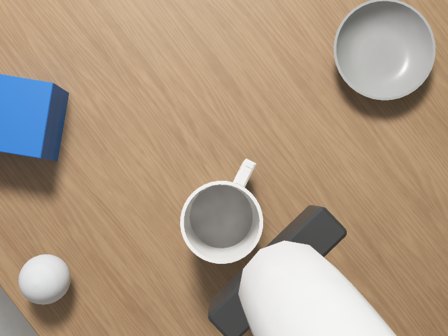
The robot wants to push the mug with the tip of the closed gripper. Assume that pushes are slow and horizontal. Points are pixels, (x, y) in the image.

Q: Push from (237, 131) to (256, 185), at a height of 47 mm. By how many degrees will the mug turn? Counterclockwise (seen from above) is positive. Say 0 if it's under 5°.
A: -31
